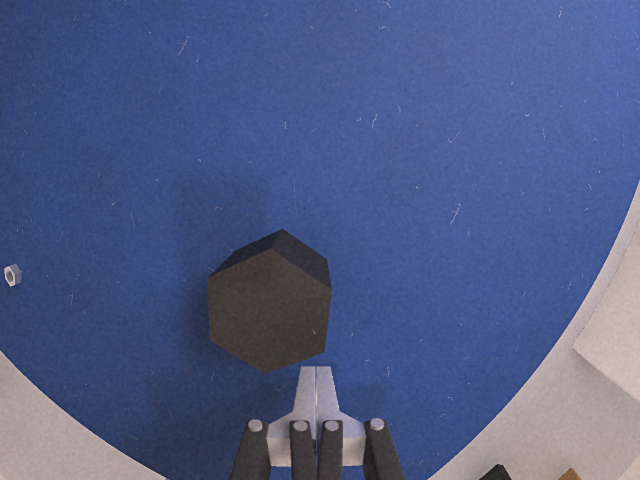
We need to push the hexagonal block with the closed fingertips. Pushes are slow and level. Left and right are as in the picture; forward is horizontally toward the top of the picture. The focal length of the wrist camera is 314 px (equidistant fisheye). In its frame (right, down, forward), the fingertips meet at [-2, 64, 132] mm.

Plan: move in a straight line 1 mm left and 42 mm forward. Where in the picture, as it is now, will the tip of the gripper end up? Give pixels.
[311, 295]

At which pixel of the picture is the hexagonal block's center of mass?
[273, 296]

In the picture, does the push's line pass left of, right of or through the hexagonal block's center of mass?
Right of it

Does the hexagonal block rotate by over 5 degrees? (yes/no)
yes

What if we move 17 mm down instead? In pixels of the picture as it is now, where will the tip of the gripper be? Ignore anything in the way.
[315, 361]

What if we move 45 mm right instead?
[412, 375]

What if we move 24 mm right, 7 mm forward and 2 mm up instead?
[370, 369]
